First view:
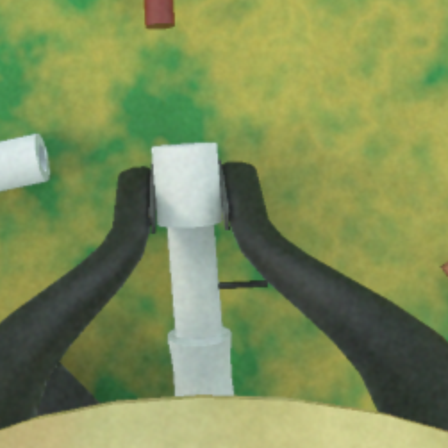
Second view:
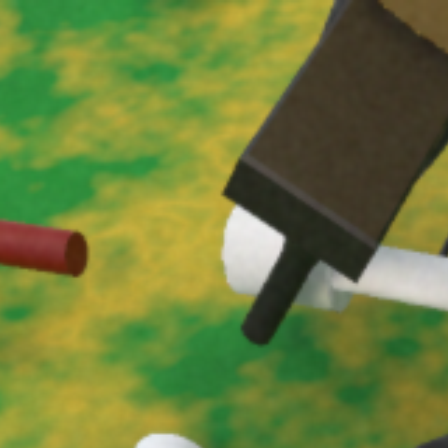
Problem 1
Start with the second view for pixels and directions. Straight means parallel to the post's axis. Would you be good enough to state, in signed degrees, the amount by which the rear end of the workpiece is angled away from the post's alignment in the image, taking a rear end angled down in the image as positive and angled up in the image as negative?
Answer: +2°

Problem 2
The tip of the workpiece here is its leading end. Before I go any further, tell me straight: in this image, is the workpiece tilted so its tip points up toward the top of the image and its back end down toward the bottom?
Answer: Yes

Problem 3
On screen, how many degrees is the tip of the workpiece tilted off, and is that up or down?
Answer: 2°, up

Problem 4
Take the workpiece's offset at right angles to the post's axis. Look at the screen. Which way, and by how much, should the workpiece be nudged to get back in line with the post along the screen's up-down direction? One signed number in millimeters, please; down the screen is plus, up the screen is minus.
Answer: +4.5 mm

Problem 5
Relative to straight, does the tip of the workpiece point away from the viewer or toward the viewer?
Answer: toward

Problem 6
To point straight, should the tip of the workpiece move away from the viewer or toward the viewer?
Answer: away
